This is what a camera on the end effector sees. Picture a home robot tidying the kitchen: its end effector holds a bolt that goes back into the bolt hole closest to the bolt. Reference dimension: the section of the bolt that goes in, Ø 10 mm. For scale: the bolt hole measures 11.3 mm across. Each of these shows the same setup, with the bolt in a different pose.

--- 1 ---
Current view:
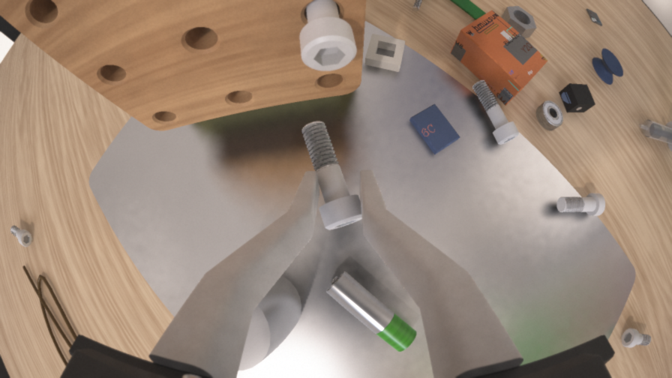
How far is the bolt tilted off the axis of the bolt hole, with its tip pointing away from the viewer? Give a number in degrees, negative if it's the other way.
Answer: 0

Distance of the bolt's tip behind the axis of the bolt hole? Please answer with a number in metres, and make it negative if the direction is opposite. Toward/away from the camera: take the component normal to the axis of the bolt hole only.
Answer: +0.001

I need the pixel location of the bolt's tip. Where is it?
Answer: (313, 127)

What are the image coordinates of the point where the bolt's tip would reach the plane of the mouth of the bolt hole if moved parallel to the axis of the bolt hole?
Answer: (308, 86)

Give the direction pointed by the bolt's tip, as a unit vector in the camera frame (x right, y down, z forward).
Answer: [-0.32, -0.92, 0.21]

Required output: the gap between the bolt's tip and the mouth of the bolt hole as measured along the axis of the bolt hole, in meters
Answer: 0.020

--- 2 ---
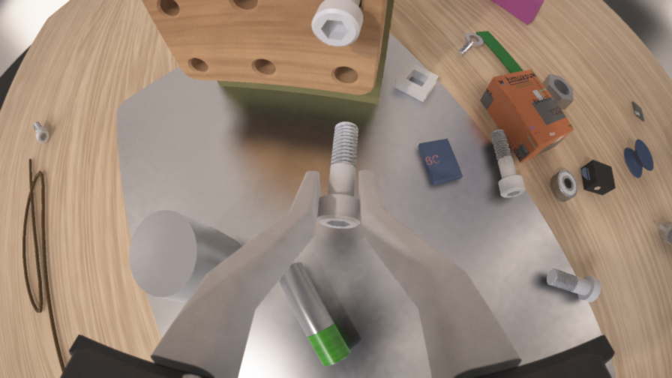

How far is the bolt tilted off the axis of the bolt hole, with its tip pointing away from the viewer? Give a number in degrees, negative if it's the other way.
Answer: +1

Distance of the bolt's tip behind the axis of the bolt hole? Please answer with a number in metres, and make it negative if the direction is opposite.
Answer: +0.002

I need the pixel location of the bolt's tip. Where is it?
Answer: (346, 128)

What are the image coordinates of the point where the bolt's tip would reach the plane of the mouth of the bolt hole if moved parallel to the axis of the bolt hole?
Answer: (357, 82)

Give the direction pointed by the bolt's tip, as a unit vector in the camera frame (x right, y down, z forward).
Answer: [0.08, -0.92, 0.37]

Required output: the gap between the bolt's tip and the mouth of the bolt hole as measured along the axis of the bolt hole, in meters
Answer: 0.027

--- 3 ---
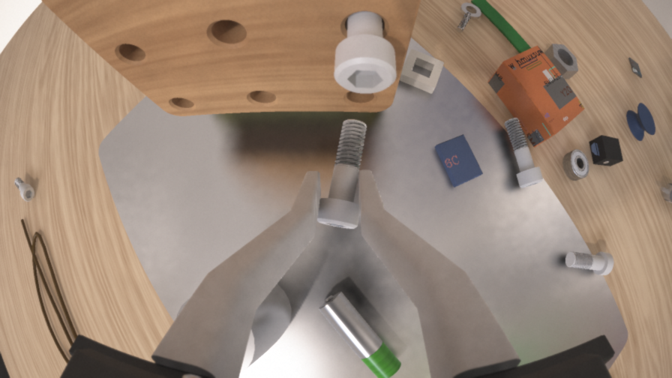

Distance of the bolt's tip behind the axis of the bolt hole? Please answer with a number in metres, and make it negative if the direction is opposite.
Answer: +0.004

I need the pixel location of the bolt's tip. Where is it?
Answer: (354, 124)

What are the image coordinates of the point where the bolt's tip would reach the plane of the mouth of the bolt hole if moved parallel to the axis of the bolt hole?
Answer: (355, 103)

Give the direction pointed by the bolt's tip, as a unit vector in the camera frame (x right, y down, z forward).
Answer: [0.18, -0.96, 0.21]

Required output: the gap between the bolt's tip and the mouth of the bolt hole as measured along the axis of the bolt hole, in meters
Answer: 0.010

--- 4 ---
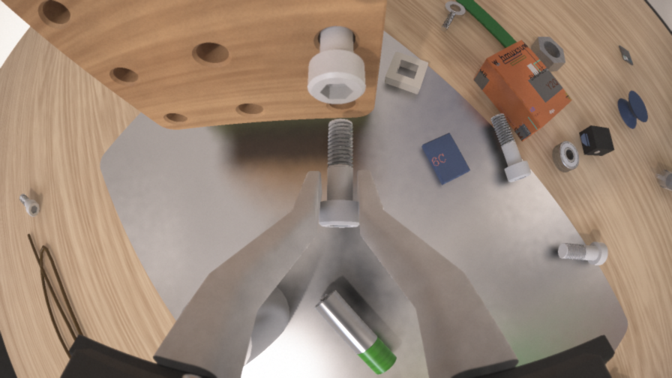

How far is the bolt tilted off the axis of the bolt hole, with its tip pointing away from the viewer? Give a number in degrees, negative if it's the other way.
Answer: 0

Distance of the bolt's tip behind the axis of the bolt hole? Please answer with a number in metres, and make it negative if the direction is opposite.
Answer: -0.002

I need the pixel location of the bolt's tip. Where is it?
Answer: (340, 123)

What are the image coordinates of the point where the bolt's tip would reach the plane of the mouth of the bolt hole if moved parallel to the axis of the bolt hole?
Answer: (340, 103)

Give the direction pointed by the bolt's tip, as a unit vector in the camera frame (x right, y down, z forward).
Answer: [0.01, -0.98, 0.21]

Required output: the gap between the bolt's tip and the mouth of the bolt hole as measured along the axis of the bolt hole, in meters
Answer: 0.009

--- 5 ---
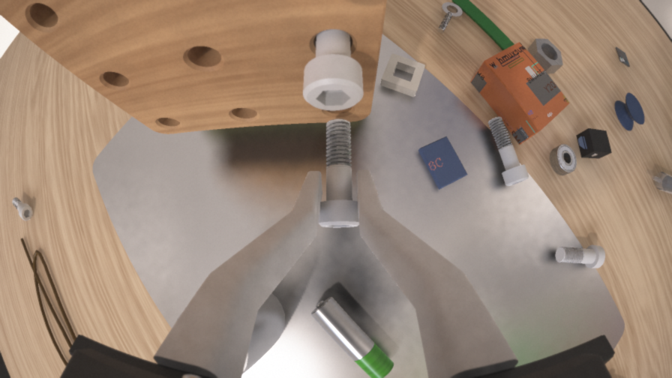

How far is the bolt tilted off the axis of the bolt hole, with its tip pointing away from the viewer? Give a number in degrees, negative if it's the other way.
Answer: 0

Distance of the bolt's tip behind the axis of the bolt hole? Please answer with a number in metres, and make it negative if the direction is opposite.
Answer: 0.000

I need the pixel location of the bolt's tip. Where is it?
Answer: (338, 123)

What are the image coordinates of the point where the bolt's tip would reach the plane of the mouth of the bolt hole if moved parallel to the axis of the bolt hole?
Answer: (338, 109)

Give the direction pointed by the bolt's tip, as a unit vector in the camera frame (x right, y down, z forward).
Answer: [-0.01, -0.98, 0.21]

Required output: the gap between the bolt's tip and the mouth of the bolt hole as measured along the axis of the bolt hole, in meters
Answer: 0.006
